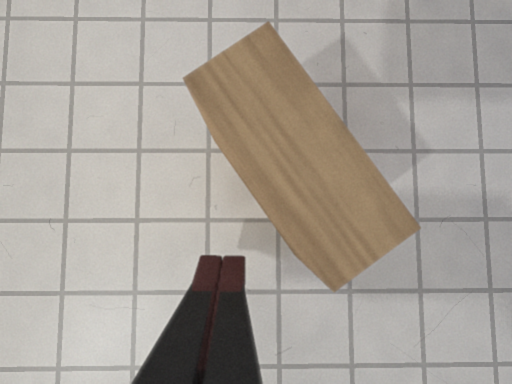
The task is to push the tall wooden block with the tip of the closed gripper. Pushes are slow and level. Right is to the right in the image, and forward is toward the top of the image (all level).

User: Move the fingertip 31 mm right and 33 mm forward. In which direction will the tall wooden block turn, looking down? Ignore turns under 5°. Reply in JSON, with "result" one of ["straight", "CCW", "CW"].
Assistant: {"result": "CCW"}
